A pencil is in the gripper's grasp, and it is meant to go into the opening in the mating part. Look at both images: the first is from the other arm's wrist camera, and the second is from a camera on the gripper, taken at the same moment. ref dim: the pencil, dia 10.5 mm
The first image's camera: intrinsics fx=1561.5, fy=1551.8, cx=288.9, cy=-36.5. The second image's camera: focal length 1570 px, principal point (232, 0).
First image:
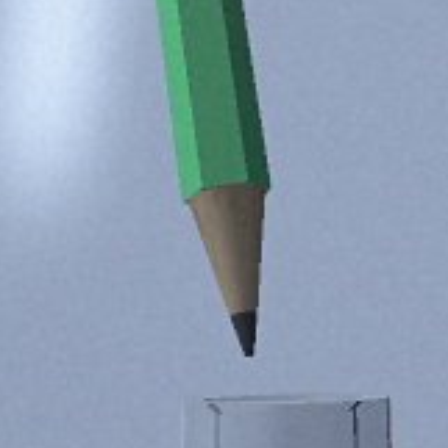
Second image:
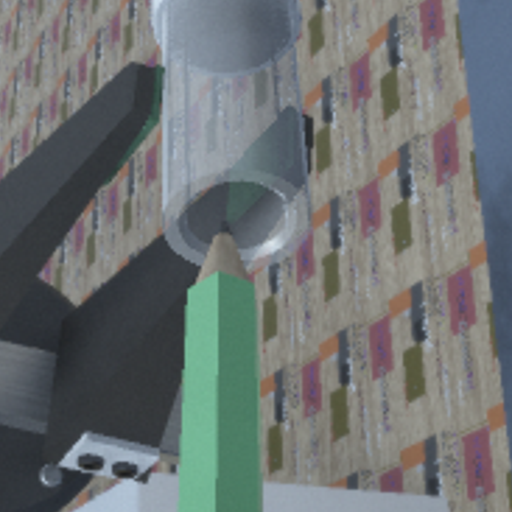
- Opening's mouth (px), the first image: (285, 398)
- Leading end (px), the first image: (249, 356)
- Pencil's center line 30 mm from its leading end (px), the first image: (214, 105)
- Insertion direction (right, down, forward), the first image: [0.02, 0.97, -0.22]
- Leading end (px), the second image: (223, 223)
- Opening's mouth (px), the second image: (237, 222)
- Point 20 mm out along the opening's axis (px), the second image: (242, 329)
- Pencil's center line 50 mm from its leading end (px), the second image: (221, 466)
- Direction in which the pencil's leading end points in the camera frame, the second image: [0.00, -0.44, 0.90]
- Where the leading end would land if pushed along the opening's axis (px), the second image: (222, 201)
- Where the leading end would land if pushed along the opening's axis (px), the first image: (250, 397)
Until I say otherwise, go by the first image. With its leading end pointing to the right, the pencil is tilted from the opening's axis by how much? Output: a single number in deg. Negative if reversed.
+7
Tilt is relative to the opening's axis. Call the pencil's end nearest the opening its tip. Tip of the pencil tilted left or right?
Right
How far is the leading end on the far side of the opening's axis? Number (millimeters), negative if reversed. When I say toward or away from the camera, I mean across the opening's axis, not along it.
+3
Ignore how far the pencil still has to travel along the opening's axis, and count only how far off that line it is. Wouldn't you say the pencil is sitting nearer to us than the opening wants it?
No
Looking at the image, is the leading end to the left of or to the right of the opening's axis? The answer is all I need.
Left
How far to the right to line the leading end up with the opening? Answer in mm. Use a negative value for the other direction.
+4
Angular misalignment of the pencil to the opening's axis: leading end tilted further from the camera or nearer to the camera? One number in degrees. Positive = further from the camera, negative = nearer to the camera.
-12
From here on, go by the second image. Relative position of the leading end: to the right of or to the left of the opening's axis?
Left
